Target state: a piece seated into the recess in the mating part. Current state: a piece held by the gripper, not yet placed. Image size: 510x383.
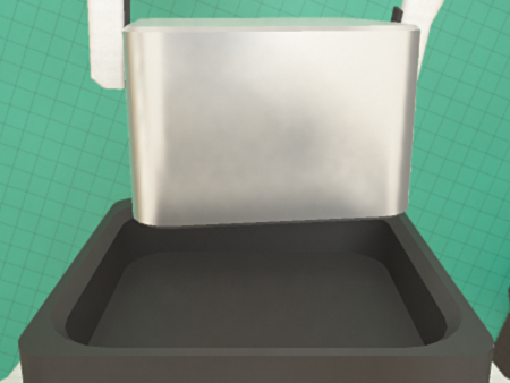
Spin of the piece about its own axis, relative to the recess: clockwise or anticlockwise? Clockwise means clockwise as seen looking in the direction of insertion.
Anticlockwise
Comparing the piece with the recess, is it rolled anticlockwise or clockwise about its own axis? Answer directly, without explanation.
Anticlockwise
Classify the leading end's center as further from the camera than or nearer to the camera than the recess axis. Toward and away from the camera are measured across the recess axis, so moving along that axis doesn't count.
Further
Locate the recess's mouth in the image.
(256, 254)
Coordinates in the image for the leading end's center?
(259, 183)
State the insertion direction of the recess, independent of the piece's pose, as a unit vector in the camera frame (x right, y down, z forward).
[0.00, 0.96, 0.28]
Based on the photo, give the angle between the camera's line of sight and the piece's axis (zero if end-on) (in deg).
73°
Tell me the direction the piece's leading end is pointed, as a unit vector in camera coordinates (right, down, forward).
[0.00, 0.96, 0.28]
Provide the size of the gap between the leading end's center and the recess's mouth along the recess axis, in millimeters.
5.9 mm
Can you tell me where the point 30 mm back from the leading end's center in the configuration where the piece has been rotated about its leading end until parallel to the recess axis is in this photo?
(259, 49)
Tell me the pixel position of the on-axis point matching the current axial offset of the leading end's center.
(256, 224)
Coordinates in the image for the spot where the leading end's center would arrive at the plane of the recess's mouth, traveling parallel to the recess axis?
(259, 207)
